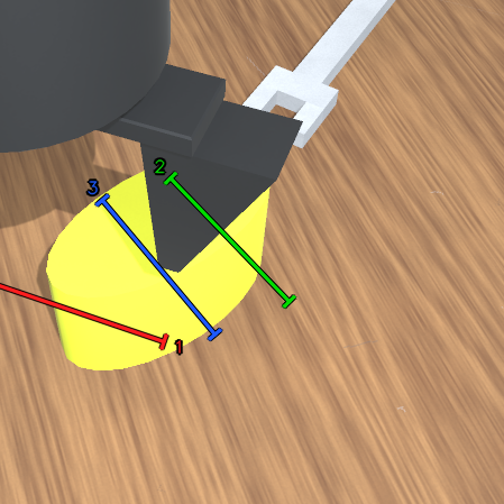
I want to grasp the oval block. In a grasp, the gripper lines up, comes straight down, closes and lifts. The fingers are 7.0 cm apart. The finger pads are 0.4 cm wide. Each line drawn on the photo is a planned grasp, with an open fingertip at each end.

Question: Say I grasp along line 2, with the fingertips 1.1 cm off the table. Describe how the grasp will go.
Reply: It's held firmly, and lifts cleanly.
